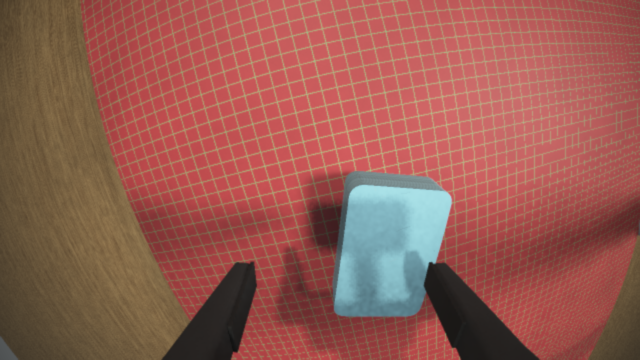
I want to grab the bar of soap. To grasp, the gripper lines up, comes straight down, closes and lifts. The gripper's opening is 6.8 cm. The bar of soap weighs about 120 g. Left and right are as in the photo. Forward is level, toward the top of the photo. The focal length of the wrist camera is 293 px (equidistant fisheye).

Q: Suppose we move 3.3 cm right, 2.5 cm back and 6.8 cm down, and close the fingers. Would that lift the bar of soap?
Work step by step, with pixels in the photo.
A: Open fingertips: [331, 243] and [433, 241]
Their height above the table: 1.0 cm
Way in: clear.
The fingers overlap it by 1.7 cm from their tips.
Width at the pads: 5.9 cm
Once gripped, the pads press on it head-on.
Weight: about 120 g
Center of mass: [386, 249], 0.3 cm horizontally from the middle of where it's gripped
The pads can hold that.
Answer: Yes.
